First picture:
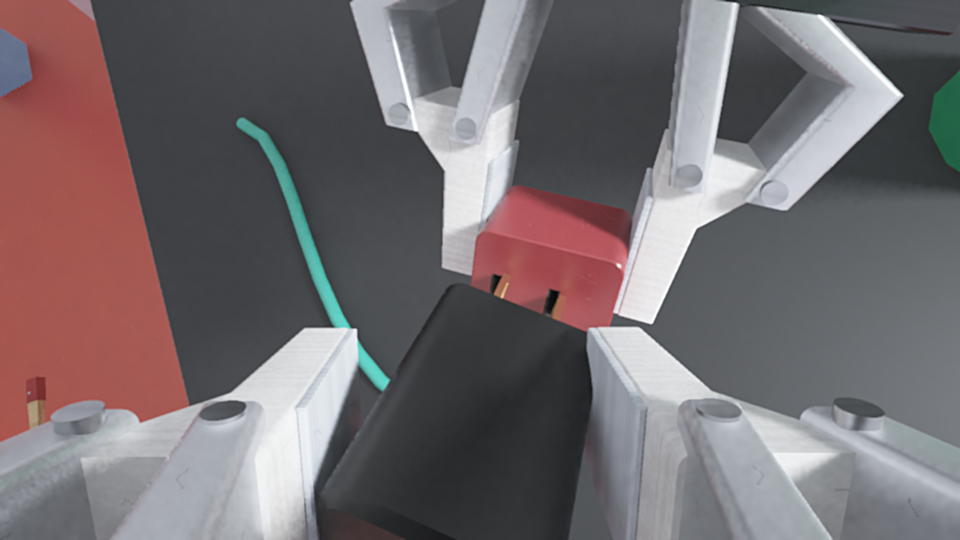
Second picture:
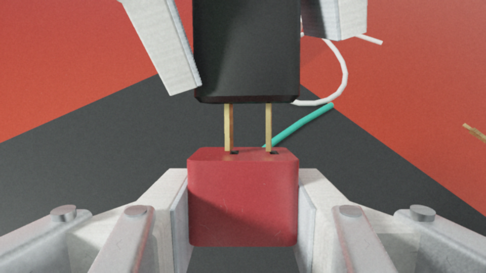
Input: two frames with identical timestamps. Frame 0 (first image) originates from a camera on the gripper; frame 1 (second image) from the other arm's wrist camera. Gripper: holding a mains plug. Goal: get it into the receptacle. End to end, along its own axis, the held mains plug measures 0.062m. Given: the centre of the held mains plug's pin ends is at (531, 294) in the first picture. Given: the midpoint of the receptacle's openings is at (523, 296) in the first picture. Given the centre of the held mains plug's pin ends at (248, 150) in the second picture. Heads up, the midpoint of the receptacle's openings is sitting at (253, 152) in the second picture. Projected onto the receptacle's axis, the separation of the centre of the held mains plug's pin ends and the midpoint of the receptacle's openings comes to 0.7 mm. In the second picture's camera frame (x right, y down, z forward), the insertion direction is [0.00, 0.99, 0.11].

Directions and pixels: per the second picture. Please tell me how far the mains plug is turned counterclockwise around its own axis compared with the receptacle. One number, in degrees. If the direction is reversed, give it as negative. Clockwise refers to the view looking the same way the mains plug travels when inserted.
-9
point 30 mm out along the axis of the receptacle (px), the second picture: (254, 57)
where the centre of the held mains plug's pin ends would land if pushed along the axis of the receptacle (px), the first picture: (531, 292)
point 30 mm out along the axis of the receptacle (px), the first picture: (483, 391)
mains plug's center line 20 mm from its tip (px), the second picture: (248, 87)
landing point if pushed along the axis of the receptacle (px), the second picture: (248, 153)
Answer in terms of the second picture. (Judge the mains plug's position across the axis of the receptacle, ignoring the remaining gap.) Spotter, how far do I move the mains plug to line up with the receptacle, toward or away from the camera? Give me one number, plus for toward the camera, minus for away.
-1 mm
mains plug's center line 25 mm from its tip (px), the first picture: (500, 373)
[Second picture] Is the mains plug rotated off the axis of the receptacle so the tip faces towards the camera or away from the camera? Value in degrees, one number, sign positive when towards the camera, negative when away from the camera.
1
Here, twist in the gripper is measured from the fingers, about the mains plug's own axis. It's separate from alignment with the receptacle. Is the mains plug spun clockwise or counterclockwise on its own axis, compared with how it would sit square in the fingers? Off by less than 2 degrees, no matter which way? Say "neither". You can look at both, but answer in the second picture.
clockwise
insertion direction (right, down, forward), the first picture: [0.30, -0.52, 0.80]
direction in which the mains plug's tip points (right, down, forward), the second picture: [0.01, 1.00, 0.09]
